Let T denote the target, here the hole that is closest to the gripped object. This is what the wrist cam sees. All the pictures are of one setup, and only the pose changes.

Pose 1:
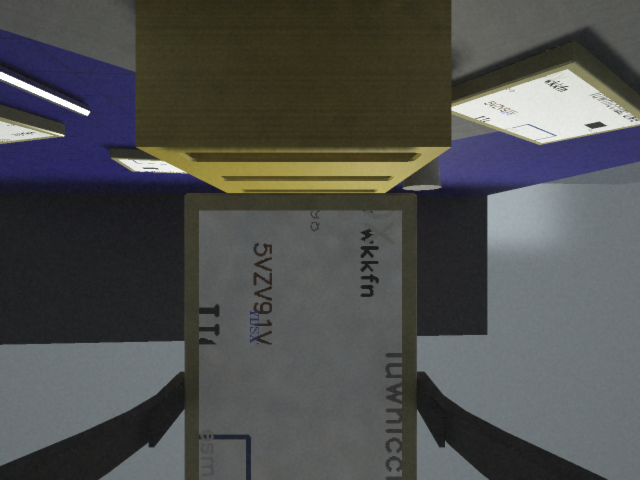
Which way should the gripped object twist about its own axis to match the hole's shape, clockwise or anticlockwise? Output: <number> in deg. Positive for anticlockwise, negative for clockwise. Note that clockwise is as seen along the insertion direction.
0
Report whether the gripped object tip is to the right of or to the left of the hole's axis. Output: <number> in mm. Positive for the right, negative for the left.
0.0
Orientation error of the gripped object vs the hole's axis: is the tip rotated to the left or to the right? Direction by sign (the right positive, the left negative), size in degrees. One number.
0
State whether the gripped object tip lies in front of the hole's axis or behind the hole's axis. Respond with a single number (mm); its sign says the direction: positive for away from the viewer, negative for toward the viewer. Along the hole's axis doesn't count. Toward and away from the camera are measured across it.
0.0

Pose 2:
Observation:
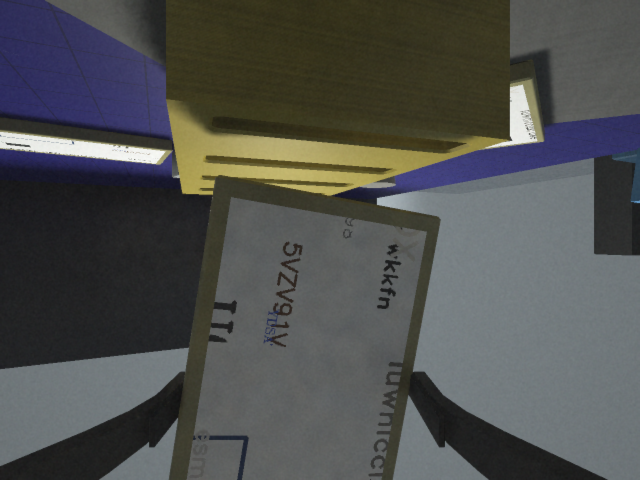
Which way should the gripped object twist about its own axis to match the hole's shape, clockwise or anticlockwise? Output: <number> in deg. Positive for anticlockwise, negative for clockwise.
-4
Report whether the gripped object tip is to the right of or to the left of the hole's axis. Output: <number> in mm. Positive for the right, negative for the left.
-4.2
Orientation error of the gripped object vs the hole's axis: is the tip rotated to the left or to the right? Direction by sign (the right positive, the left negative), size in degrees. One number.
10
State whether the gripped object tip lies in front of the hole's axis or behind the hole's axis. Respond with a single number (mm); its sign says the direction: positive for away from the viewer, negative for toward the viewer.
11.3

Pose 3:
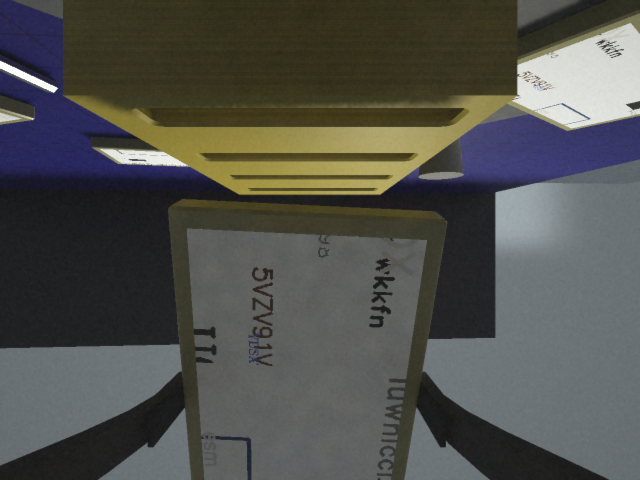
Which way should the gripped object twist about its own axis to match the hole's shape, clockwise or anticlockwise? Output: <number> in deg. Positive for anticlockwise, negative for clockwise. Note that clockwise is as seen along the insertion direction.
0
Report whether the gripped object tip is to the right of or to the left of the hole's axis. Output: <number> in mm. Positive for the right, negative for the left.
1.6
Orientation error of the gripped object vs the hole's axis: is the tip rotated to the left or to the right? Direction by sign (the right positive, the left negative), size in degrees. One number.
2
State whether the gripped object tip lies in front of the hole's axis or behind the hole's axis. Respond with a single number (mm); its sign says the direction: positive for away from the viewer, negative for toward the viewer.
10.6

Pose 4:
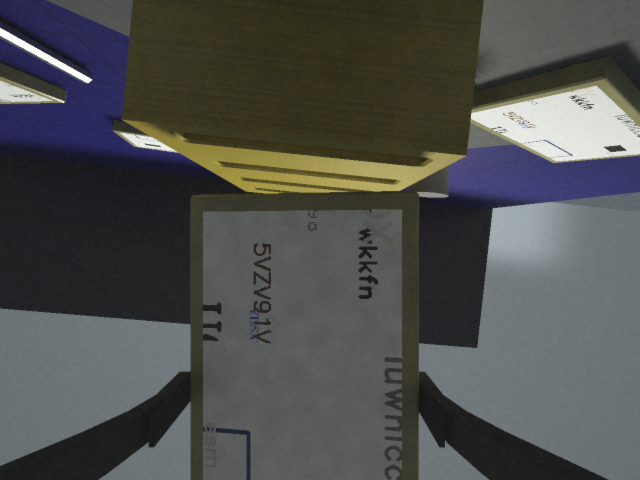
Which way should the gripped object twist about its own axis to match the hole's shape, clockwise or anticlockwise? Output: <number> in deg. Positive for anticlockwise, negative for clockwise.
-9
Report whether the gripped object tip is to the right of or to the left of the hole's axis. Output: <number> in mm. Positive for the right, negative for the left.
1.0
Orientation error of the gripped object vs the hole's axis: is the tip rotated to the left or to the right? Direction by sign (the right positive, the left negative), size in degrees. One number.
-6
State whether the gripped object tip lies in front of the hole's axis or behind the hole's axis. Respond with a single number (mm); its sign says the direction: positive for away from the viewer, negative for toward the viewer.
8.1

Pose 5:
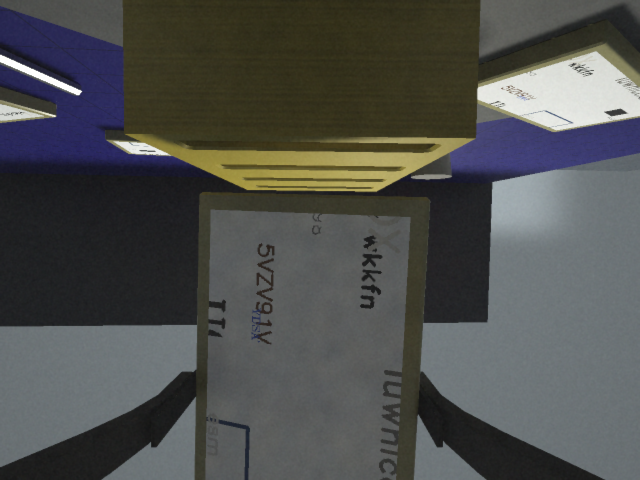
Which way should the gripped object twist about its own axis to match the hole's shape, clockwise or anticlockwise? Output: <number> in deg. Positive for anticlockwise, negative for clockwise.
-16
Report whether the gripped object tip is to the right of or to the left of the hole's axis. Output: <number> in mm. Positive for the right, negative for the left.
0.3
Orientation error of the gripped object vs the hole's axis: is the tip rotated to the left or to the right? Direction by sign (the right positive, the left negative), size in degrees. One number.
1
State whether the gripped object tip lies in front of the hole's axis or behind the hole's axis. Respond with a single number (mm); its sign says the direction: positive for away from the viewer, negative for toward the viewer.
5.3

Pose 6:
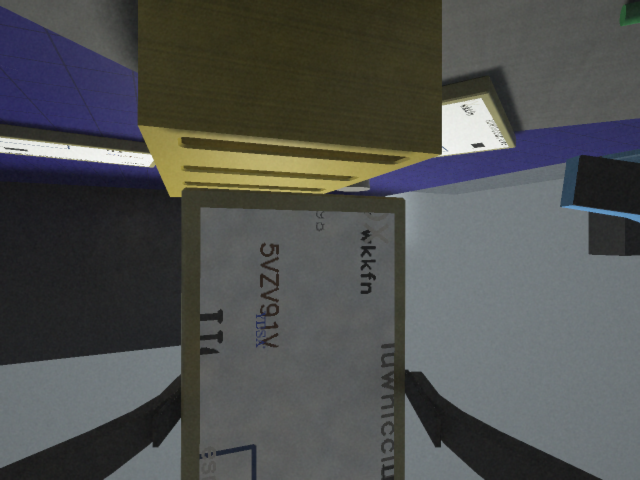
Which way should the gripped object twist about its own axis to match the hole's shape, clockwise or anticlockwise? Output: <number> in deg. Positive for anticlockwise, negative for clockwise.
0
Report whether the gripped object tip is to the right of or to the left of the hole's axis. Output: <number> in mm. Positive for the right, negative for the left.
-0.4
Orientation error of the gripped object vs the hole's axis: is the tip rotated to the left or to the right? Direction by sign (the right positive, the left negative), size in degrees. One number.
0
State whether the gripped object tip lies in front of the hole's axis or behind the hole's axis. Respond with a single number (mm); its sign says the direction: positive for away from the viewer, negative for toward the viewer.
-0.1

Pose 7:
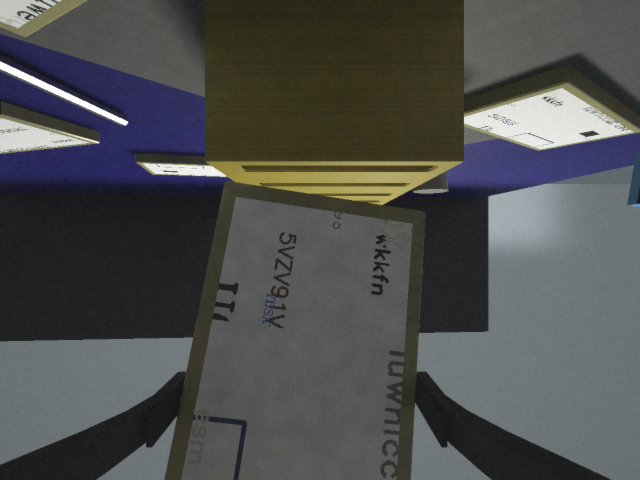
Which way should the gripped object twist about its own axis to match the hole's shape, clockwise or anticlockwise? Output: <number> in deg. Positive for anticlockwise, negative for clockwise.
5
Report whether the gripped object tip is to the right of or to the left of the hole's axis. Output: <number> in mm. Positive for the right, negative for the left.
-3.8
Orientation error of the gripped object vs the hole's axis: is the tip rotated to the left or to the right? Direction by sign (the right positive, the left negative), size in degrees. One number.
7
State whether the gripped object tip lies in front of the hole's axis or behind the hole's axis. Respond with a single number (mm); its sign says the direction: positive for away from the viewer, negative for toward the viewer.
-6.2

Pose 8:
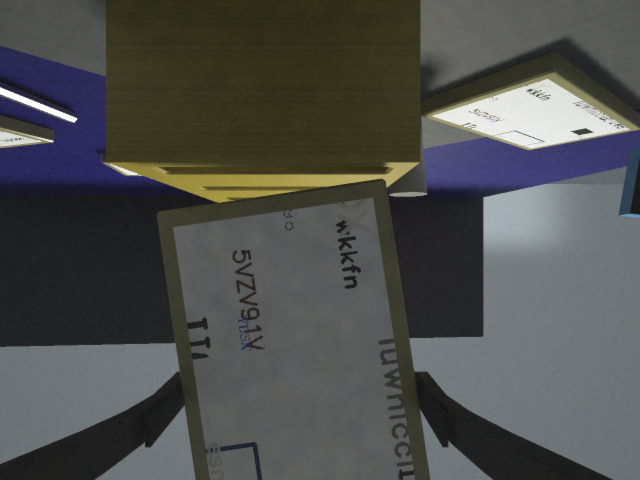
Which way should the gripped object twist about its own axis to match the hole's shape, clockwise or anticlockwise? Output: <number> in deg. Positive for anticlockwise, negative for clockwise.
0
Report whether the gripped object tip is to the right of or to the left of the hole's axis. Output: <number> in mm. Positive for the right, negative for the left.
-0.6
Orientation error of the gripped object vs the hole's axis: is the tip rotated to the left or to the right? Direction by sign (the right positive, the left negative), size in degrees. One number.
-8
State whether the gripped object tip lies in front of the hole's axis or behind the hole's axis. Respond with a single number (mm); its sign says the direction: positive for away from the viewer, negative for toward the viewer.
0.0
